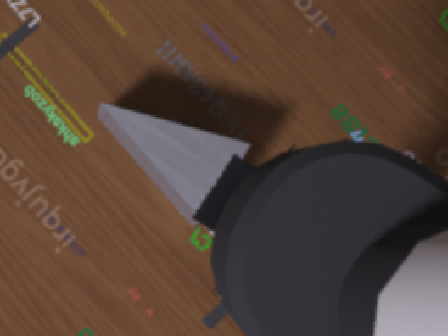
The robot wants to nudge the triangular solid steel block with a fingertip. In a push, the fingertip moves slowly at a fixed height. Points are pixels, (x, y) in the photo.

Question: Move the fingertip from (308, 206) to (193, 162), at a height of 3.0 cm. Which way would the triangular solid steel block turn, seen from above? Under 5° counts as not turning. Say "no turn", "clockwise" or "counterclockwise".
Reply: no turn
